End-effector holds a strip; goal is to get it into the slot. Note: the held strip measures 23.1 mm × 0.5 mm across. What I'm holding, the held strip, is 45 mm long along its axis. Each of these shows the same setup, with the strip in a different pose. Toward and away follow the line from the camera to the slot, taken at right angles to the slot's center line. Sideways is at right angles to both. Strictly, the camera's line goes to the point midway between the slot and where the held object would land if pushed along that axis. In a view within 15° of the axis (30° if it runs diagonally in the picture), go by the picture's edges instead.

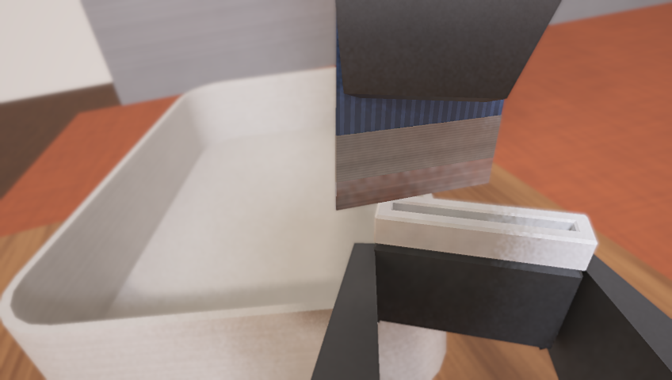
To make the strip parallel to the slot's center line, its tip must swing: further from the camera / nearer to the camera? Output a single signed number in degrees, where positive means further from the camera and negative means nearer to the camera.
+7
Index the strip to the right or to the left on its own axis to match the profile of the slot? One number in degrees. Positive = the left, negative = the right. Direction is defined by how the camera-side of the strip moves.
+33
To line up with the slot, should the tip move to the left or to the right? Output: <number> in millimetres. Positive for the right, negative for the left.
+9
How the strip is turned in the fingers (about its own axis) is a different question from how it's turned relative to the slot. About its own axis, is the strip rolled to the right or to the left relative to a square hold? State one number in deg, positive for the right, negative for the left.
+21
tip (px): (416,195)

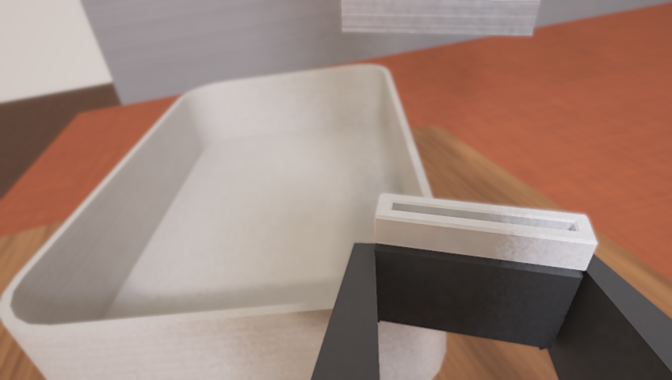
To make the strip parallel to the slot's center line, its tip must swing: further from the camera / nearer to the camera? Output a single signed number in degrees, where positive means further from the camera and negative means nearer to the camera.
-4
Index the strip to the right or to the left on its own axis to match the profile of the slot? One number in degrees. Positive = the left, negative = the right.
+2
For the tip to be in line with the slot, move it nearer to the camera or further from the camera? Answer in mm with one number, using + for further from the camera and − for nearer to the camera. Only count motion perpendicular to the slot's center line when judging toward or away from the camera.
-6
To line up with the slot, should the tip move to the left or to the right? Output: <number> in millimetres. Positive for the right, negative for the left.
+9
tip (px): (433,33)

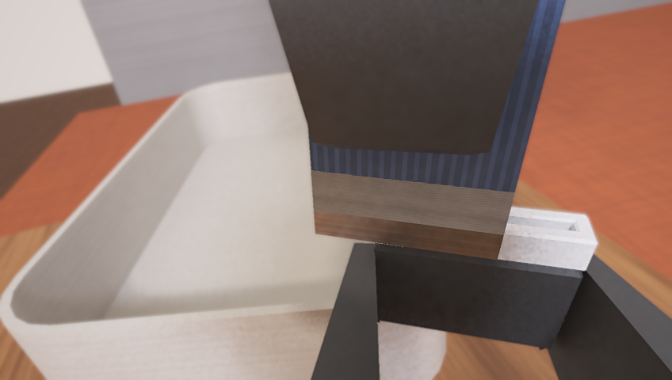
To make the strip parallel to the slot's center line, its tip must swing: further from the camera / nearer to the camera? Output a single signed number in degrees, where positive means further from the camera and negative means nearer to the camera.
0
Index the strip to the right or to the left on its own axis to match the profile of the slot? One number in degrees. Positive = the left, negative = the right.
-1
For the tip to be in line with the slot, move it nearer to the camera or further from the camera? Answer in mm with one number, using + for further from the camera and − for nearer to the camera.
+9
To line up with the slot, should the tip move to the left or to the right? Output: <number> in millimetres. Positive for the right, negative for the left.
+9
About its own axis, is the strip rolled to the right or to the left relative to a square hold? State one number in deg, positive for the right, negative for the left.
0
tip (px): (402,245)

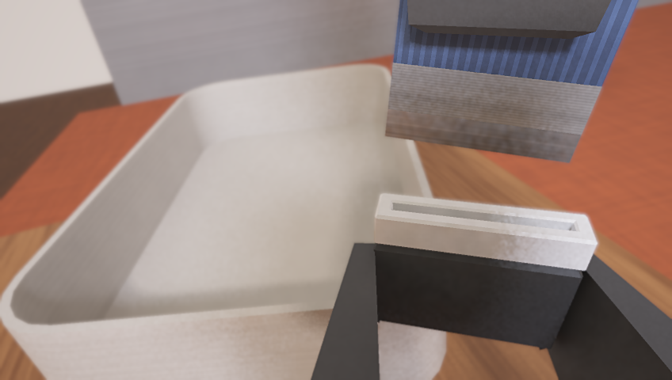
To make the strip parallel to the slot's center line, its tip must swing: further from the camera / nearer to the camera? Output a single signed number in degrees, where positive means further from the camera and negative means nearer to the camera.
-1
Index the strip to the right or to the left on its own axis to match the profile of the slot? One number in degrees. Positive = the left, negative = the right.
-1
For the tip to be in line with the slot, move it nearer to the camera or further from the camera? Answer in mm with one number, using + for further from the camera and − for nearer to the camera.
-1
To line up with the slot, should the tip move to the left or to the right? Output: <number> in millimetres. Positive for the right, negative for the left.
+2
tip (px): (473,148)

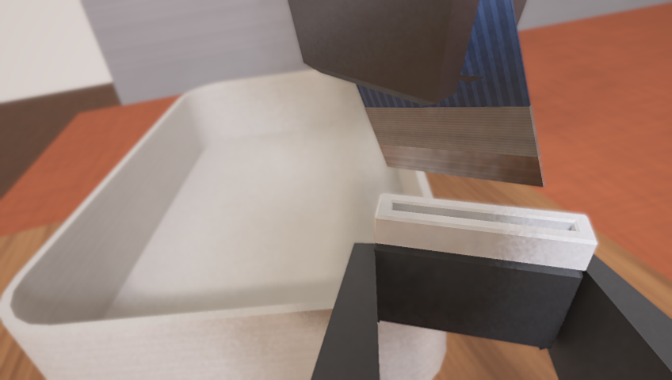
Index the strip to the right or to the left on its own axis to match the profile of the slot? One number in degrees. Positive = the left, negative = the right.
-31
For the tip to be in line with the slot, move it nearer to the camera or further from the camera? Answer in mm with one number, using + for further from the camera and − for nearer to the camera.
+2
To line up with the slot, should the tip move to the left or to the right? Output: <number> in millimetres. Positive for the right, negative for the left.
+4
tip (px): (454,174)

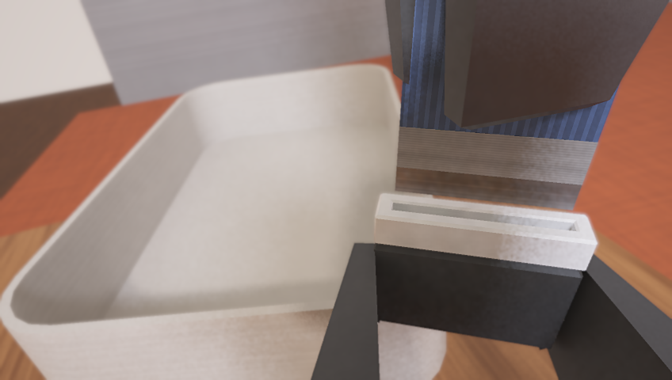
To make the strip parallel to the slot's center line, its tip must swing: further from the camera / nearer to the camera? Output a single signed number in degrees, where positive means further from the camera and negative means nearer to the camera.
0
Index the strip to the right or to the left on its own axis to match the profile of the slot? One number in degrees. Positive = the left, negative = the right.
0
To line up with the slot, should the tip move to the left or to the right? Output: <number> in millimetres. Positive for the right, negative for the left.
0
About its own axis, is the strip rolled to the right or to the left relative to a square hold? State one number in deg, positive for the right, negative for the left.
-31
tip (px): (480,199)
